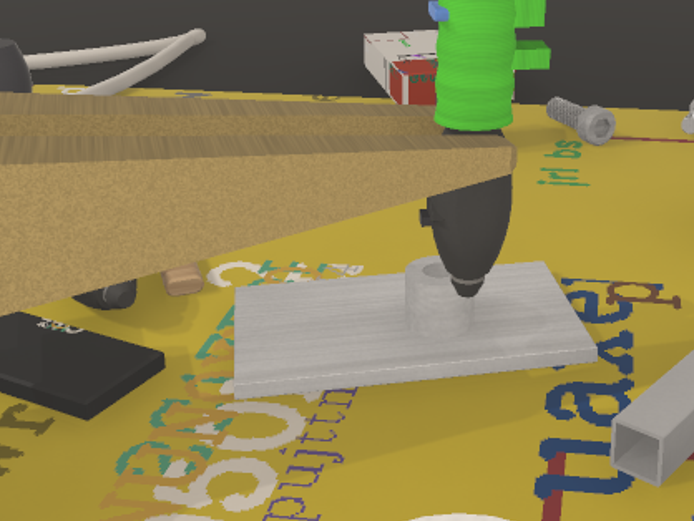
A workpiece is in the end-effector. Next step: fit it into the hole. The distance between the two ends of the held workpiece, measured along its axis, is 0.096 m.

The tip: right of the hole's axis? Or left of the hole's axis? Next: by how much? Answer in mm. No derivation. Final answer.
5.6 mm right
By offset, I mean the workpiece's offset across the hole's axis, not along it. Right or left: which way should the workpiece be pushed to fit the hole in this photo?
It should be pushed to the left.
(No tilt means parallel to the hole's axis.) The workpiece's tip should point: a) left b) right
b
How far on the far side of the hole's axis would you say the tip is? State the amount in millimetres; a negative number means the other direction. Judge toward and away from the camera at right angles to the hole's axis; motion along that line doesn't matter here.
-15.4
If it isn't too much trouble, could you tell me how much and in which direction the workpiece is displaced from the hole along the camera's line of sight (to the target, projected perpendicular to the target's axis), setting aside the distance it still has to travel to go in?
15.4 mm toward the camera
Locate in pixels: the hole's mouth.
(439, 270)
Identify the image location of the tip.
(467, 292)
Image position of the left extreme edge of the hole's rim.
(422, 270)
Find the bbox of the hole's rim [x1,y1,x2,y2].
[422, 262, 456, 277]
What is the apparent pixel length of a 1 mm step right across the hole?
4.7
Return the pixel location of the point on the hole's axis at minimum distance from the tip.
(439, 259)
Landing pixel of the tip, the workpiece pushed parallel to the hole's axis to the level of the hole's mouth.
(467, 303)
